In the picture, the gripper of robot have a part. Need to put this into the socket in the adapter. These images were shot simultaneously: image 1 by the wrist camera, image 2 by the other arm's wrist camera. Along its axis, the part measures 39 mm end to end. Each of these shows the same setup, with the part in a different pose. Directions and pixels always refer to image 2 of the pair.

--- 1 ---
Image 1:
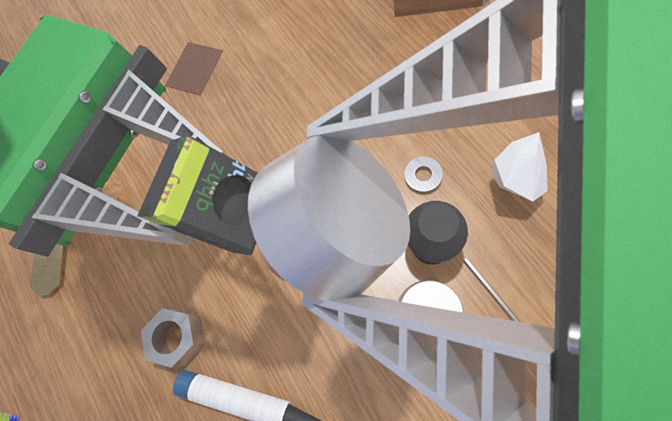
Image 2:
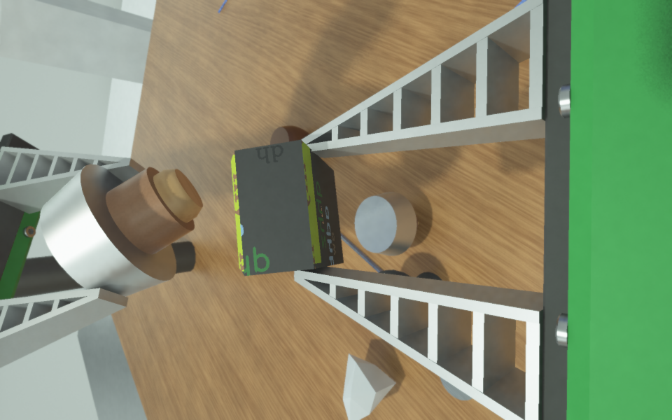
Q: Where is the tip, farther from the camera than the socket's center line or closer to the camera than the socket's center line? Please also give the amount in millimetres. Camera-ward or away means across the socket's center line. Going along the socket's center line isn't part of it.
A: 9.8 mm farther
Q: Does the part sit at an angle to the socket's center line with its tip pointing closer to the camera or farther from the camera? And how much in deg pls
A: 15° farther
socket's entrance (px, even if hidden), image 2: (267,224)
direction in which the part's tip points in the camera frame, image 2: [0.85, -0.53, 0.05]

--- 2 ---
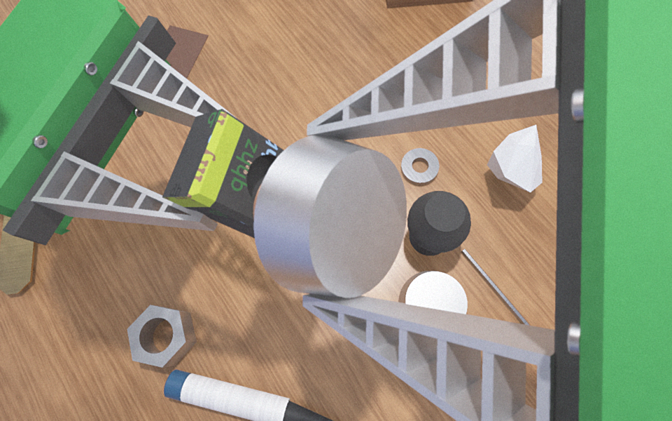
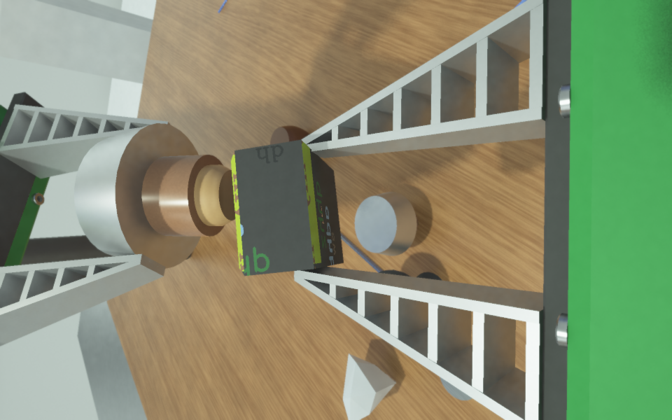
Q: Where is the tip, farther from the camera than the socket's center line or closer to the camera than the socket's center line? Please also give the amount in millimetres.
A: 1.0 mm closer
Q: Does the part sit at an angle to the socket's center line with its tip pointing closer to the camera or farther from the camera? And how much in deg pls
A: 4° closer
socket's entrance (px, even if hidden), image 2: (267,224)
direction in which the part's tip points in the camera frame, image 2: [0.97, -0.01, -0.24]

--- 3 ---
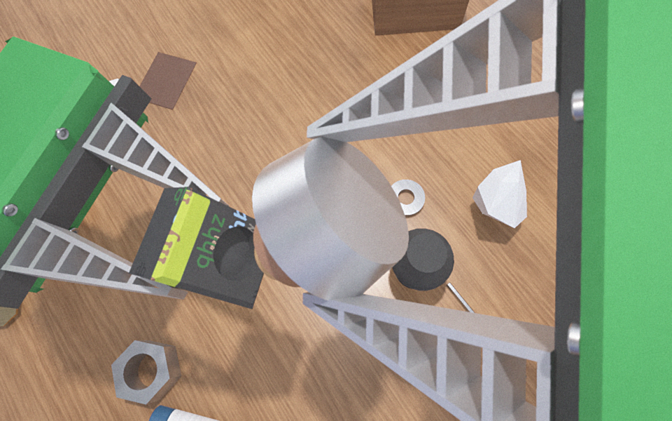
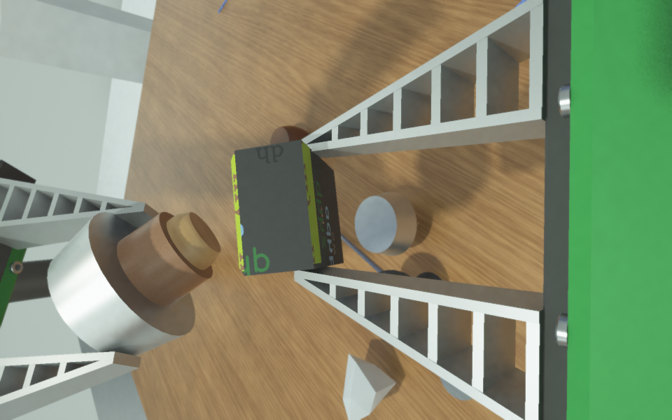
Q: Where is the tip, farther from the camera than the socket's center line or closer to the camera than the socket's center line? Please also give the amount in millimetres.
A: 0.0 mm
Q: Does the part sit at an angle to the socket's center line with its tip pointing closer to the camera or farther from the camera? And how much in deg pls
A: 12° farther
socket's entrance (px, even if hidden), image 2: (267,224)
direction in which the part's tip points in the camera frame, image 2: [0.82, -0.57, 0.03]
